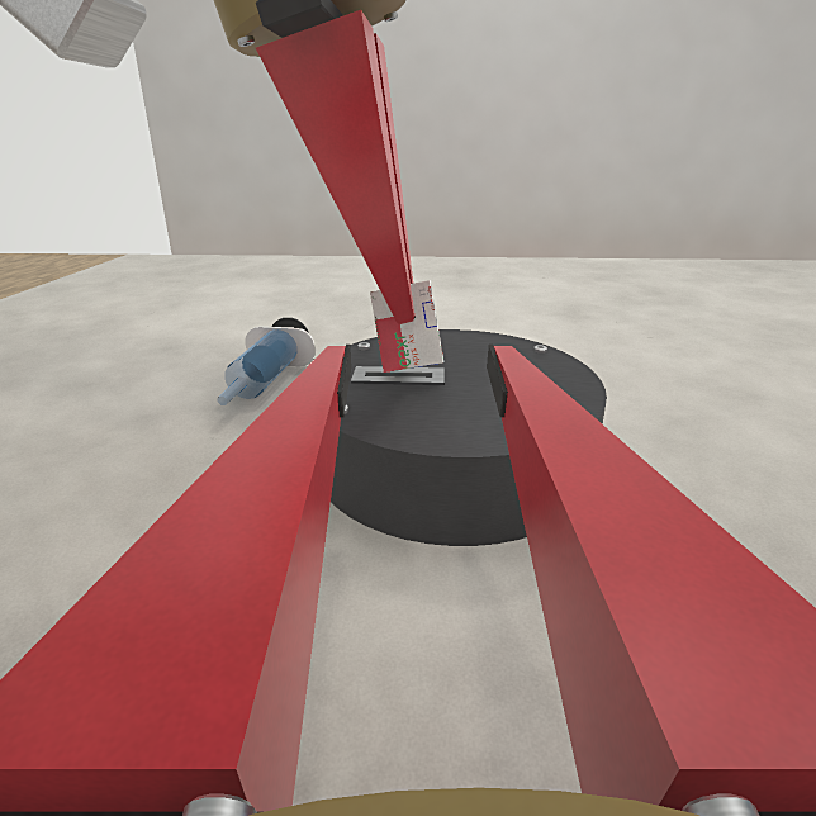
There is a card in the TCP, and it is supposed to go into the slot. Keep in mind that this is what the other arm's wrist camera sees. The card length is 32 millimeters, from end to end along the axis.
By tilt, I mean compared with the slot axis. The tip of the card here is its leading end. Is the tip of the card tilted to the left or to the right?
The tip is tilted to the right.
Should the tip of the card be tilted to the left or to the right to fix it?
The tip should be tilted to the left.
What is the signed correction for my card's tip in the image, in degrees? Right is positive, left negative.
-9°
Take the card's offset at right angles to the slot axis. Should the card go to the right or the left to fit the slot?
It should go to the left.
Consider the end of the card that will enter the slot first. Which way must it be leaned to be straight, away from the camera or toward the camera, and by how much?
Away from the camera, 21°
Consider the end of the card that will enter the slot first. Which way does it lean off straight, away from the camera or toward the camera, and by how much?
Toward the camera, 21°
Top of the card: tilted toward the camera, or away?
Away
